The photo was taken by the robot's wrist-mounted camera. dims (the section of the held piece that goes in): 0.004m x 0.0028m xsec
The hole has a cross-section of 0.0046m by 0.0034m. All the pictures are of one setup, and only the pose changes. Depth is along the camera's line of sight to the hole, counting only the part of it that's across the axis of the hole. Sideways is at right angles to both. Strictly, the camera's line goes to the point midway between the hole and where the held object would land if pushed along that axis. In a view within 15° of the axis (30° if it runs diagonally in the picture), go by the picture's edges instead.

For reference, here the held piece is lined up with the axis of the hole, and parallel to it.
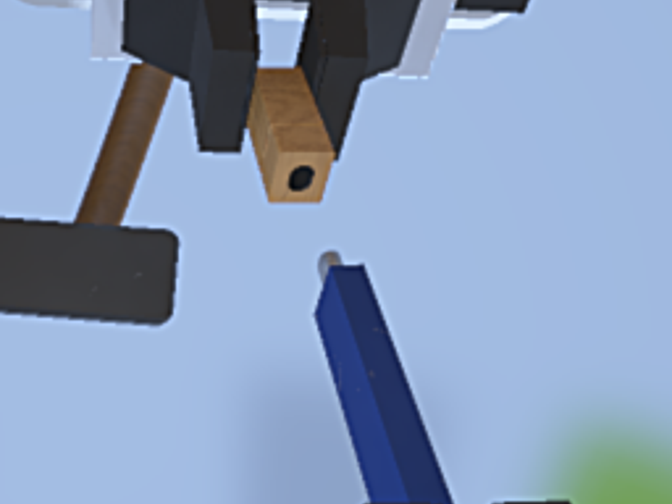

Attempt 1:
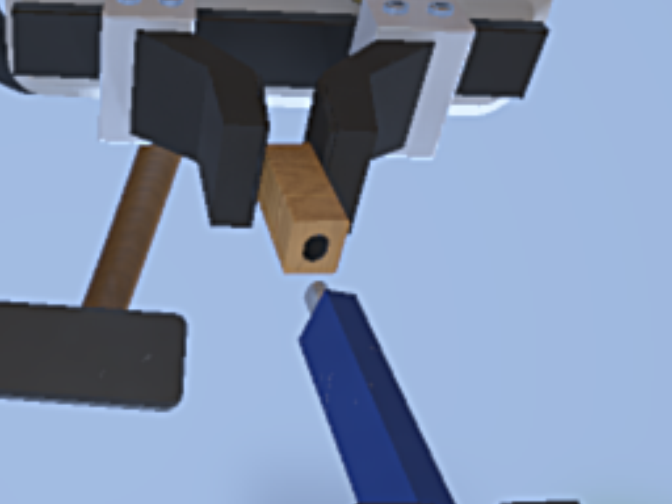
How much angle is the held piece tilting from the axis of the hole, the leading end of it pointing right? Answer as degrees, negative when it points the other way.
-0.6
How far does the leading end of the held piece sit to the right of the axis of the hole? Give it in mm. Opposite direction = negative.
-2.3
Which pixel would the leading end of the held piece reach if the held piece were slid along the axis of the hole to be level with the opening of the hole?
(299, 251)

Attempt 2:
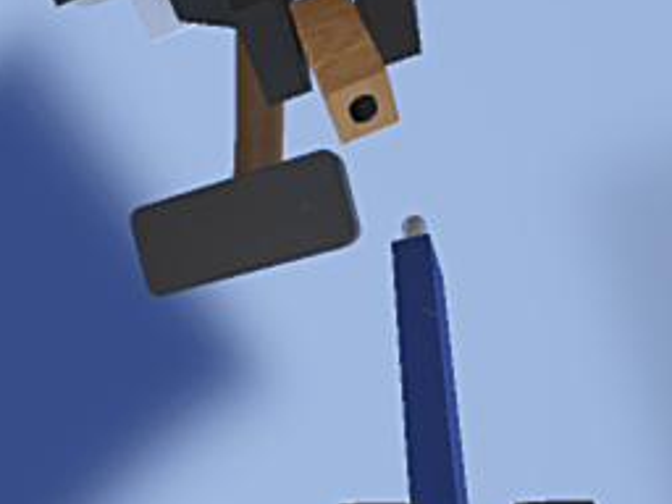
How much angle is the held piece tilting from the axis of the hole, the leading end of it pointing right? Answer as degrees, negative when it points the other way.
+12.7
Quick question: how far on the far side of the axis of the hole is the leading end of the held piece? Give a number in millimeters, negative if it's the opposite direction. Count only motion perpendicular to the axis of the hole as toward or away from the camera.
+5.3
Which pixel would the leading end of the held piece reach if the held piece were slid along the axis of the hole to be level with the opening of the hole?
(374, 134)

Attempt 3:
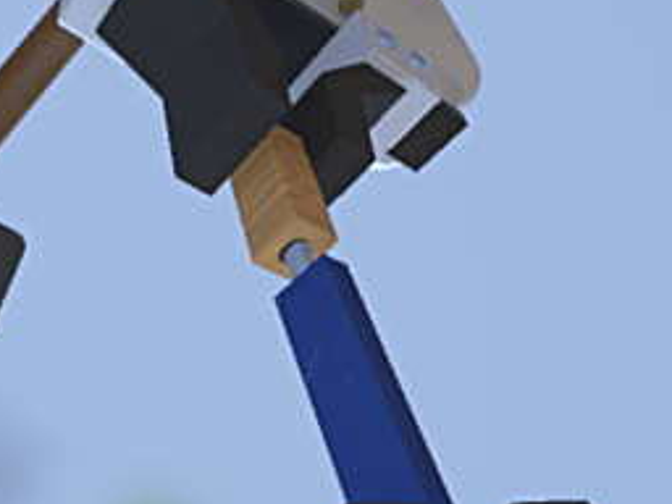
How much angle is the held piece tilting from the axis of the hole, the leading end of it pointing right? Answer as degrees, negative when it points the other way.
-2.4
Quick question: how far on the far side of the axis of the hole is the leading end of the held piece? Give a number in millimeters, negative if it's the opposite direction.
-3.9
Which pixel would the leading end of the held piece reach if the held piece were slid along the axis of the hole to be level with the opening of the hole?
(290, 231)

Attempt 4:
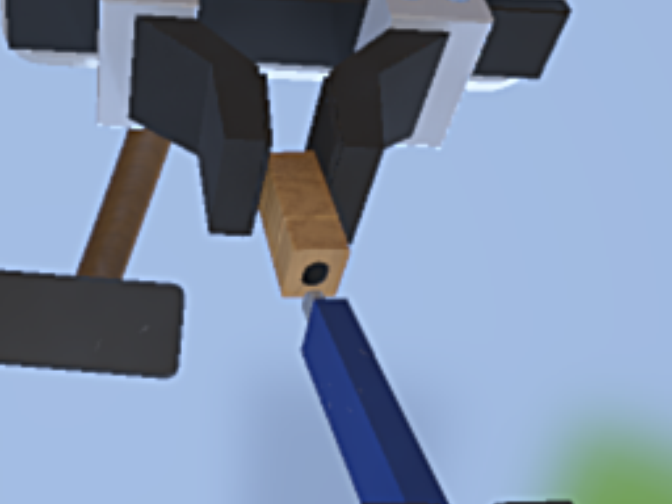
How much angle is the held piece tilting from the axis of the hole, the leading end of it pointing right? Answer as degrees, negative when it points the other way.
-4.4
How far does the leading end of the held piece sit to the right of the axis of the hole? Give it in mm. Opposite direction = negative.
-1.4
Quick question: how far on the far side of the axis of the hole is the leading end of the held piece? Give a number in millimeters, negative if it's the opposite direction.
-0.8
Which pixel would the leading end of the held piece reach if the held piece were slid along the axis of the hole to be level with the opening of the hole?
(304, 273)

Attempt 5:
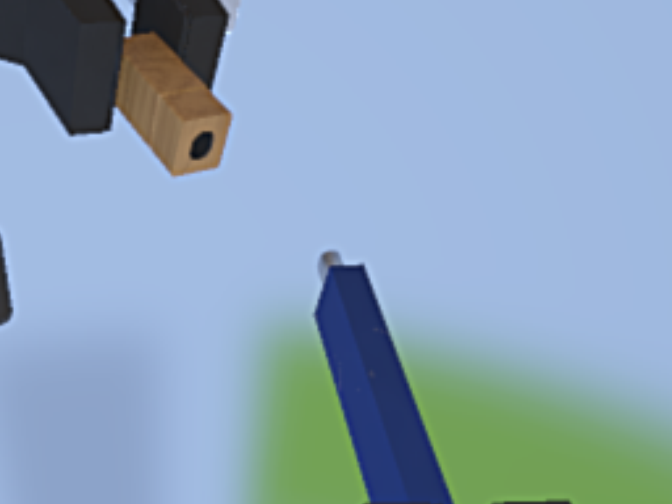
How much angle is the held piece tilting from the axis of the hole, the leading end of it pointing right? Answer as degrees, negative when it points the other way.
+16.1
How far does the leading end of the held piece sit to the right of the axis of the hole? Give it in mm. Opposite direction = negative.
+2.3
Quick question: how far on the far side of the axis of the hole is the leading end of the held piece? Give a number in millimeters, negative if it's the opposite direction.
+8.8
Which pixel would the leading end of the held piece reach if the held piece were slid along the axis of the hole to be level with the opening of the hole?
(240, 164)

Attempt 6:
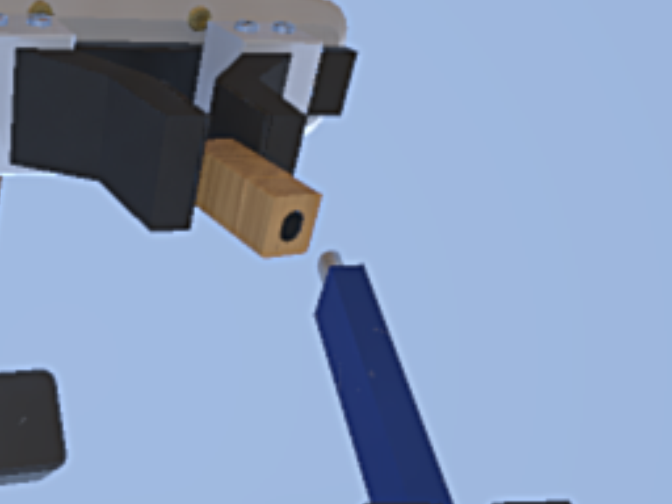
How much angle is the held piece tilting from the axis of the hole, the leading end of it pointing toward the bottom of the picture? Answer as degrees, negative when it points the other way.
-23.9
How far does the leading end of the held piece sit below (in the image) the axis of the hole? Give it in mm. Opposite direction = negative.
+1.0
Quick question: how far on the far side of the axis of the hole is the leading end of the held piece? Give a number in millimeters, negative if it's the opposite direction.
+0.6
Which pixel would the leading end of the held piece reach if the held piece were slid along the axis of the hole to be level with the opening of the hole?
(290, 233)
